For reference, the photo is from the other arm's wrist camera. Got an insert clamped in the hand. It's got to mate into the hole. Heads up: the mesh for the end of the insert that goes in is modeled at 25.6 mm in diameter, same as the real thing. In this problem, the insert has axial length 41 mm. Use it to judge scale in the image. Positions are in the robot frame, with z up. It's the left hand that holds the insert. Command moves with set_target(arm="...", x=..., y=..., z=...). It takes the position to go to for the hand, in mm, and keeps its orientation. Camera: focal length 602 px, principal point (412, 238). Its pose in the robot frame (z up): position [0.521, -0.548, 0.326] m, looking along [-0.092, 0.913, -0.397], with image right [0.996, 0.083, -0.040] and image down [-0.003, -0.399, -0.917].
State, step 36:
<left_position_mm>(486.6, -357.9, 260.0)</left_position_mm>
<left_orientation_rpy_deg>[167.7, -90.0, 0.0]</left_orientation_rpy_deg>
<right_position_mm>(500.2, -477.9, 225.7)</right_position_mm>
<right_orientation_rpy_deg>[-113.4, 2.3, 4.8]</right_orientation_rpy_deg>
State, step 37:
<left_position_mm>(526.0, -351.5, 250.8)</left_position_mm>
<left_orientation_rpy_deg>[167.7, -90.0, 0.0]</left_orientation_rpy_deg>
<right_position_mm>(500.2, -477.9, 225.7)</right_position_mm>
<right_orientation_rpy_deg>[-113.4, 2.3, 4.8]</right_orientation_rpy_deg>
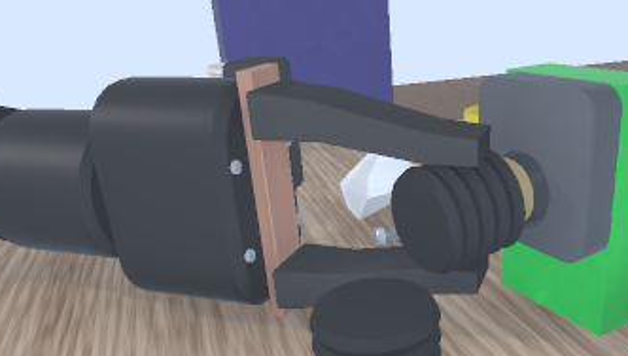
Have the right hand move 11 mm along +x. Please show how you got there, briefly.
Now at (500.2, -477.9, 225.7)
Move by (11.0, 0.0, 0.0)
x: 500.2 + 11.0 = 511.2
y: -477.9 + 0.0 = -477.9
z: 225.7 + 0.0 = 225.7
Answer: set_target(arm="right", x=511.2, y=-477.9, z=225.7)
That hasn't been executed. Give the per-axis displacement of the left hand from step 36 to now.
(39.4, 6.4, -9.2)
